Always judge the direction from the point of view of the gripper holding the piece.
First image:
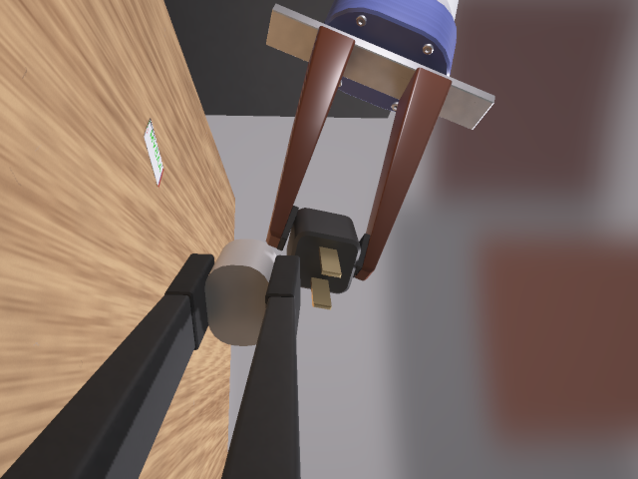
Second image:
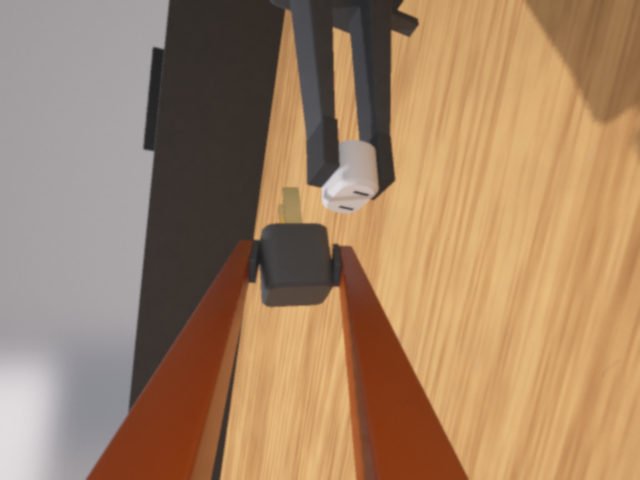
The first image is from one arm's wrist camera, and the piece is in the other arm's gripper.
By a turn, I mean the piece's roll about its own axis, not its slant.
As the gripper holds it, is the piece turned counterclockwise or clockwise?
clockwise
